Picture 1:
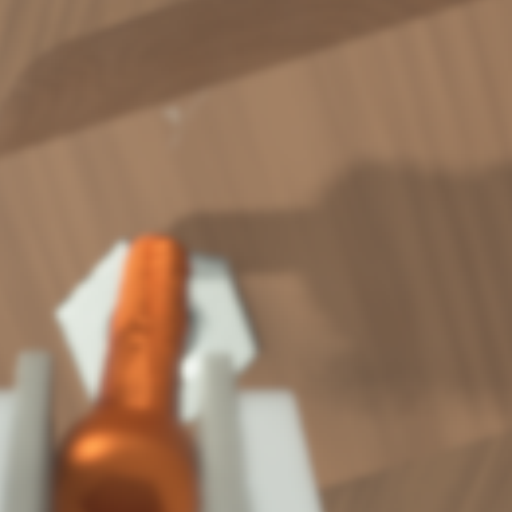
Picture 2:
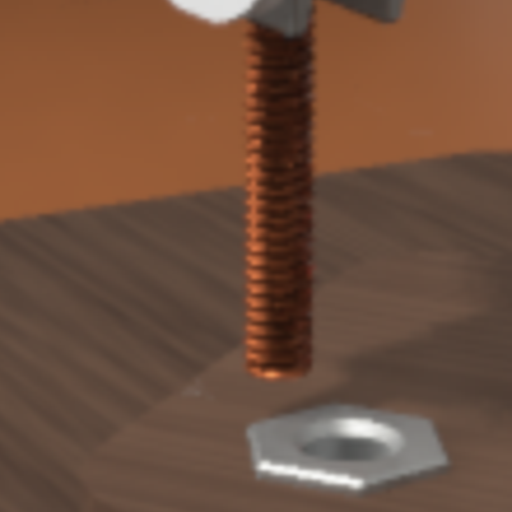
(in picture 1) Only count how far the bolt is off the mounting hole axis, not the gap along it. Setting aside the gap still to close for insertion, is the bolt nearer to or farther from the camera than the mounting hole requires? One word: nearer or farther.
nearer
